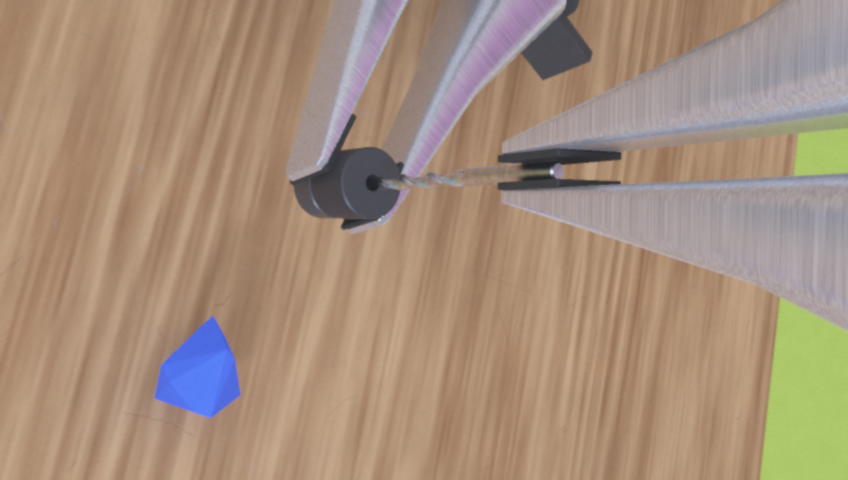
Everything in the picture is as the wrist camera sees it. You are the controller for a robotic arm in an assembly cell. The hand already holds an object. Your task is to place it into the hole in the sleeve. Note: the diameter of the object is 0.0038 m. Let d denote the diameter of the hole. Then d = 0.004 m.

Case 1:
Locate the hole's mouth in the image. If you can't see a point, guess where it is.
[372, 183]
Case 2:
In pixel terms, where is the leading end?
[381, 183]
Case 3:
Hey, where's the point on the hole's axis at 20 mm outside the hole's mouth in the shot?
[424, 180]
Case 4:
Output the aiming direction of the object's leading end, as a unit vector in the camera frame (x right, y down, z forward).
[-0.66, -0.01, 0.75]
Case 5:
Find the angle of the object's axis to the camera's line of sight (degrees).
38
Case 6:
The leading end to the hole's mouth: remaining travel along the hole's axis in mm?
1.9 mm
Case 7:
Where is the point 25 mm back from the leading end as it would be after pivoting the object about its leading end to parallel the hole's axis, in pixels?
[448, 180]
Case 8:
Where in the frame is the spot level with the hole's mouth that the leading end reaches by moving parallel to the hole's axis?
[376, 183]
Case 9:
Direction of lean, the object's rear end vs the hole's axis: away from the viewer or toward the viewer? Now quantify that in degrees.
4° away
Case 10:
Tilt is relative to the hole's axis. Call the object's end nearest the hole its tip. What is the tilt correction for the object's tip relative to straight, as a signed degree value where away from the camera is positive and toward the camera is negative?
+4°
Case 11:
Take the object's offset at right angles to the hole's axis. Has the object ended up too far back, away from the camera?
Yes
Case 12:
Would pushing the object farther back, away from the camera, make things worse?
Yes
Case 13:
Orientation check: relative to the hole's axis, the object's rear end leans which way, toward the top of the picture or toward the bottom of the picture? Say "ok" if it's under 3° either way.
ok
